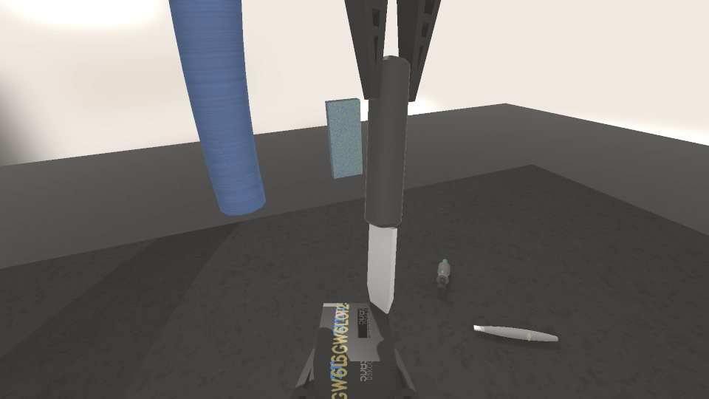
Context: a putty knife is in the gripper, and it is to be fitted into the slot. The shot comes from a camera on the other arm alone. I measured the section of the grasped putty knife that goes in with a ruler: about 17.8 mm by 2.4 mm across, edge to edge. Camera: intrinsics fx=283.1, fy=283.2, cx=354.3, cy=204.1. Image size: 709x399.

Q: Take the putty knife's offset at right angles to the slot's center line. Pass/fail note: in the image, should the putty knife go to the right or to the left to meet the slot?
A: To the left
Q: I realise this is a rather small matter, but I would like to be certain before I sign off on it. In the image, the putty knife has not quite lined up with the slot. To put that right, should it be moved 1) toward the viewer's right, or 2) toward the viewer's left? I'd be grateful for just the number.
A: 2
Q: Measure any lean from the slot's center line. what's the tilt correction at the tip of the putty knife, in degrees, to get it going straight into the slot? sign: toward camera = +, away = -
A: -4°
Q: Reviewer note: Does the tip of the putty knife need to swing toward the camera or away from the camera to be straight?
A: The tip needs to swing 4° away from the camera.
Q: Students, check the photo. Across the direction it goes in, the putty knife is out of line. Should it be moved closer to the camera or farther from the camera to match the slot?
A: Closer
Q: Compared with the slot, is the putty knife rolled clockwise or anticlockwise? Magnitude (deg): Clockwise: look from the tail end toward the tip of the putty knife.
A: Anticlockwise, 31°
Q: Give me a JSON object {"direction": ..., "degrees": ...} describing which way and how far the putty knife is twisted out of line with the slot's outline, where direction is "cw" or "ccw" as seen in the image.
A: {"direction": "ccw", "degrees": 31}
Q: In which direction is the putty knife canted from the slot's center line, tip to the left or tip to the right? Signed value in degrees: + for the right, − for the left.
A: -1
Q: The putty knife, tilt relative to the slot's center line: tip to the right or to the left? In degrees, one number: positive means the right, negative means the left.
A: -1
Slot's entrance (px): (363, 321)
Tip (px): (378, 306)
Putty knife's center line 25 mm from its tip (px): (381, 257)
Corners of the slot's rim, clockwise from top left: (358, 308), (367, 308), (369, 337), (358, 337)
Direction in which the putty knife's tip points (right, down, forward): [-0.03, 0.98, 0.18]
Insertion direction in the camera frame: [0.00, 0.97, 0.24]
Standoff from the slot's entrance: 0 mm
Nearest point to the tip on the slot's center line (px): (363, 321)
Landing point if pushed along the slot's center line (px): (378, 307)
